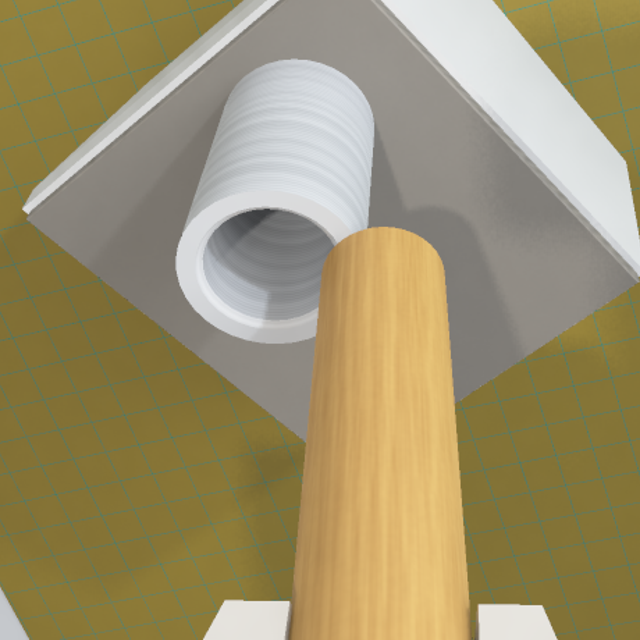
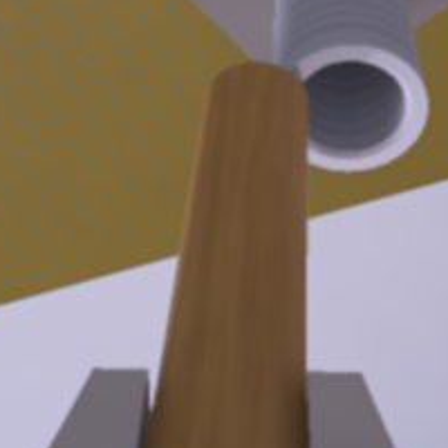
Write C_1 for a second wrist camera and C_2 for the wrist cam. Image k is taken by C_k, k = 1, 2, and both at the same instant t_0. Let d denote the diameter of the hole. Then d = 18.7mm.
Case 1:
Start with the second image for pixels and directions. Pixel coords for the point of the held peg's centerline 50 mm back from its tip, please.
(233, 363)
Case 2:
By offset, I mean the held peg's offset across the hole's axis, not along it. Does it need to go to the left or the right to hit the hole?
right
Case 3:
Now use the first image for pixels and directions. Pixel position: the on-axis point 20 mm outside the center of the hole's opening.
(251, 367)
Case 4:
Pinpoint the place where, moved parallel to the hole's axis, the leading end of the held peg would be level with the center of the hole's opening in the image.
(383, 277)
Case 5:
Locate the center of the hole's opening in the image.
(270, 270)
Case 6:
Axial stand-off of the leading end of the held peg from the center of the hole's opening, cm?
0.03 cm
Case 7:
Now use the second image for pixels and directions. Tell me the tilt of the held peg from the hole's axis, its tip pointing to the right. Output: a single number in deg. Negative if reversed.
1.2
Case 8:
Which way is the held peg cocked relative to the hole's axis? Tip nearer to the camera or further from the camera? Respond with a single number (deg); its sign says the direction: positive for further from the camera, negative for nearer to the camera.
0.0
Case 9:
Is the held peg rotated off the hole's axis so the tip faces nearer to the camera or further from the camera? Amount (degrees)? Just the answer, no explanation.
0.0°
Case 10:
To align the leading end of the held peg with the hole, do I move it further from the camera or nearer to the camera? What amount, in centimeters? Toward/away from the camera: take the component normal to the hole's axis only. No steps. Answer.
Further, 0.19 cm
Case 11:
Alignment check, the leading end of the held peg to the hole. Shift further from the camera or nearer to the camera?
Further
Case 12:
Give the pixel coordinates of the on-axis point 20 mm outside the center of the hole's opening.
(357, 194)
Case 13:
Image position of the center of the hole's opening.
(350, 110)
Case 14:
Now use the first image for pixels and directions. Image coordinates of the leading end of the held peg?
(383, 278)
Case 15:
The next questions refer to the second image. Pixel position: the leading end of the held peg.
(256, 104)
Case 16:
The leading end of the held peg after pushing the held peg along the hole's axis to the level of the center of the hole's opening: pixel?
(256, 103)
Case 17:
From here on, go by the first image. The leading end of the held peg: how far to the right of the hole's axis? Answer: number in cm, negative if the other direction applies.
1.54
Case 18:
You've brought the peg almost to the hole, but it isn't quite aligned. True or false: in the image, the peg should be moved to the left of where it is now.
True
